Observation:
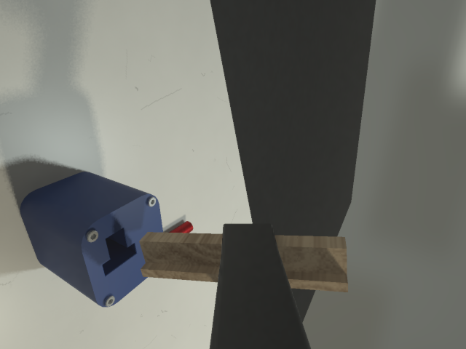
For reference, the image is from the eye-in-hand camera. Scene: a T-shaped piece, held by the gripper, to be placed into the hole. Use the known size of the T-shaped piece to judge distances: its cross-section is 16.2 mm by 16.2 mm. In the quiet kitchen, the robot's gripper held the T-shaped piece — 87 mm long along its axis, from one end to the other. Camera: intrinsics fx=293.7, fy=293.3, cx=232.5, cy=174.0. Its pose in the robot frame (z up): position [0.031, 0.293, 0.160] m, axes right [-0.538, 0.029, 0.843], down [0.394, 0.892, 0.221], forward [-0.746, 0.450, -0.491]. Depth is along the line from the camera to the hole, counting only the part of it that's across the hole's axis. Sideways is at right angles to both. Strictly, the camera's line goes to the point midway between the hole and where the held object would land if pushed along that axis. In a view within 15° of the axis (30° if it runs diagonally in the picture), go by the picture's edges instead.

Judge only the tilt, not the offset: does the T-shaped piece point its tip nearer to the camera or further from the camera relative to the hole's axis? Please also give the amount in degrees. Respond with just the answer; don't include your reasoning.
nearer, 4°
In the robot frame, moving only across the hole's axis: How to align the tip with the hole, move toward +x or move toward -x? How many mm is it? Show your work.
Move toward the bottom of the picture ≈ 5.2 mm, along [0.82, 0.57, 0.00]
Move further from the camera ≈ -3.2 mm, along [-0.57, 0.82, 0.00]
x: 5.2 × 0.82 + -3.2 × -0.57 = 6.1 mm
Answer: +x, 6.1 mm
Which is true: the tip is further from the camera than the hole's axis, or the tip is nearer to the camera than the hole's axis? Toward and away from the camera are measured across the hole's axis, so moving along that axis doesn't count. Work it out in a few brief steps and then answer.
Tip at (147, 251), hole at (118, 249)
Gap along the axis ≈ 13.5 mm
Pushed straight in, it lands at (128, 241)
Its miss has a component of 4.6 px further from the camera
Scale that way ≈ 1.45 px/mm
Offset = 4.6 / 1.45 = 3.2 mm
Answer: further
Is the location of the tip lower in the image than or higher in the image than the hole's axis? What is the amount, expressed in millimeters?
higher, 5.2 mm
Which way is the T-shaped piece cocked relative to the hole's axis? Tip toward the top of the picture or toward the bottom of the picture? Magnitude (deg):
down, 19°
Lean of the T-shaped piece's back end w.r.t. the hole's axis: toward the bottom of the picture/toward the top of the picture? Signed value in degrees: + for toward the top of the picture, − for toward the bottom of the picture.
19
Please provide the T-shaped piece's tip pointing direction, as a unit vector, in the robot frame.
[0.31, 0.14, -0.94]
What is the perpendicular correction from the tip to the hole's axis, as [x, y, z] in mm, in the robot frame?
[6.1, 0.3, 0.0]
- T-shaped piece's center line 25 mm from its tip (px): (196, 253)
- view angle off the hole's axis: 46°
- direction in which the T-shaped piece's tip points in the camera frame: [-0.96, 0.04, 0.29]
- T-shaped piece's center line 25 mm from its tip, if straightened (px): (188, 271)
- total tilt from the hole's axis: 20°
